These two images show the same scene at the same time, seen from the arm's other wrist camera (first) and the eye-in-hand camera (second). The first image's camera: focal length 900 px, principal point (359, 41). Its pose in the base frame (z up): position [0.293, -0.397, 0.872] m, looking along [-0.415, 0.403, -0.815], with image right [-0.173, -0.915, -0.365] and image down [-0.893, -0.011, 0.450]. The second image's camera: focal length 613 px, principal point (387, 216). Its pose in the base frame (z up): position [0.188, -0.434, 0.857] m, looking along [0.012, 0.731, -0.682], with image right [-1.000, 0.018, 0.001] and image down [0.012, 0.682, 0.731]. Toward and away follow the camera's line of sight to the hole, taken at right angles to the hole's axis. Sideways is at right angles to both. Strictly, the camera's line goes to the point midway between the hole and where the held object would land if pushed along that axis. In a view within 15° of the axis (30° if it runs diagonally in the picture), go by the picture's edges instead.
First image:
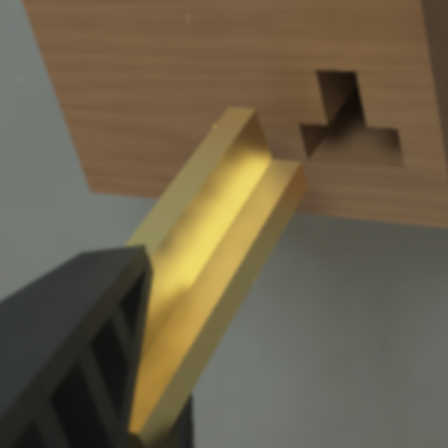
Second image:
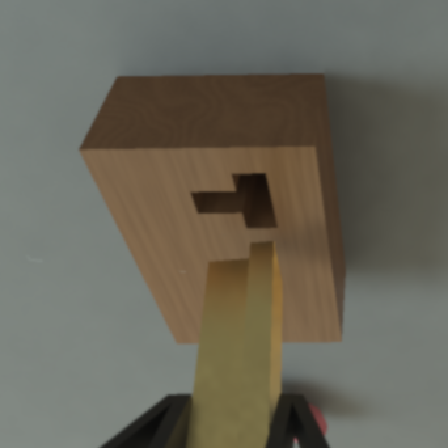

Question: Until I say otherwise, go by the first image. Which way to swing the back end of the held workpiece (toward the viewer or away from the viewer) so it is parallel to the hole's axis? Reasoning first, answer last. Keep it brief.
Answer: Tip at (254, 146)
30 mm back along its center line: (157, 290)
If it were straight, that would be at (148, 272)
The difference has a component of 10.1 px away from the viewer
At about 4.68 px/mm, that's 10.1 / 4.68 = 2.2 mm
Its back end leans asin(2.2 / 30) = 4° that way, so its tip points toward the viewer
Answer: toward
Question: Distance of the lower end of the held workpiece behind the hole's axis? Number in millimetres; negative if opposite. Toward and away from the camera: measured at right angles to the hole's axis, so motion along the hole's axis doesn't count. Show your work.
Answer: The first image: tip at (254, 146), hole at (345, 118)
The second image: tip at (244, 265), hole at (233, 202)
Let g be the gap along the axis, d the offset away from the first image's camera, and s the offset to the right in the first image
s ≈ -8.5 mm
In the first image it looks 11.9 mm out along the axis: 0.64 g + 0.77 d + 0.04 s = 11.9
In the second image it looks 5.8 mm across the axis (right is positive): 0.92 d + 0.39 s = 5.8
Solving: g = 7.2 mm, d = 9.9 mm
Answer: 9.9
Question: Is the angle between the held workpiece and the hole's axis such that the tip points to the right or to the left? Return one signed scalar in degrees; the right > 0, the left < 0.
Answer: -5
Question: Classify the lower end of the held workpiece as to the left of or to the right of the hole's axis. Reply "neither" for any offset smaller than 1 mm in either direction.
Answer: left
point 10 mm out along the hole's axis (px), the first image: (320, 153)
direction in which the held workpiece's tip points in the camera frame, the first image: [0.34, -0.54, 0.77]
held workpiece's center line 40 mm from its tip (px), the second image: (233, 435)
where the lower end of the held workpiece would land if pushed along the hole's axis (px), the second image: (249, 240)
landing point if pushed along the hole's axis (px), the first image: (275, 121)
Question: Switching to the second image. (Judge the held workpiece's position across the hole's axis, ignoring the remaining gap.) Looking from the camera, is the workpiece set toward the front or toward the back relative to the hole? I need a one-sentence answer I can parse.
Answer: It is set toward the back.
